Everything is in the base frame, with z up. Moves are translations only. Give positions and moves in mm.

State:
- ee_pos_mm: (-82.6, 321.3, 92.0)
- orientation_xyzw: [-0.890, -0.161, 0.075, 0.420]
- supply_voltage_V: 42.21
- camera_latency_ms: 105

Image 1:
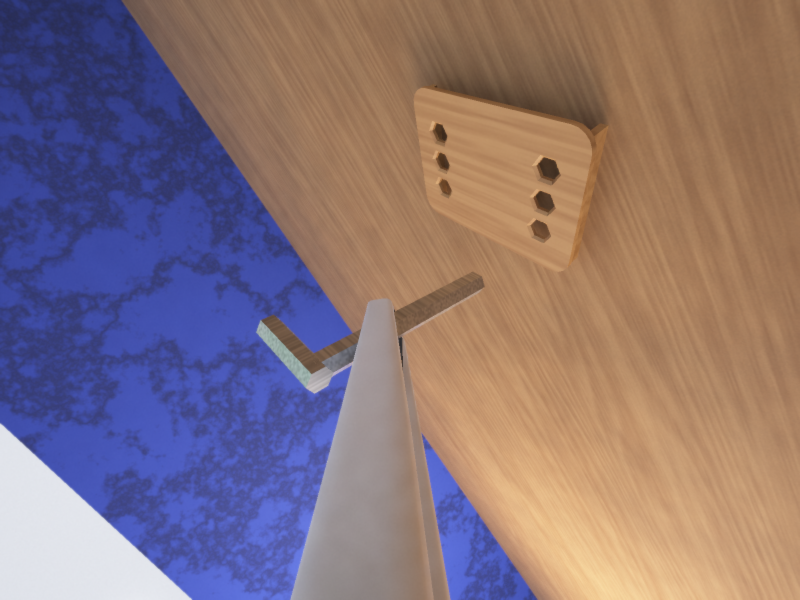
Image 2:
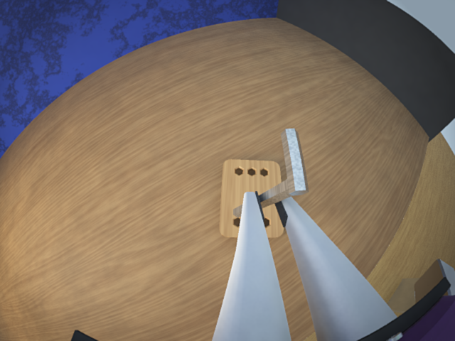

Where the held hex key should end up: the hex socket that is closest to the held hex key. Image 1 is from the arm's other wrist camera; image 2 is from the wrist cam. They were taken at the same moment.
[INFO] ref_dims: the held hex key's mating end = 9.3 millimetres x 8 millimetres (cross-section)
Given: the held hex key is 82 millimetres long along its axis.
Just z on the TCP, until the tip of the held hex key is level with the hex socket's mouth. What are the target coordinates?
(-82.6, 321.3, 54.6)
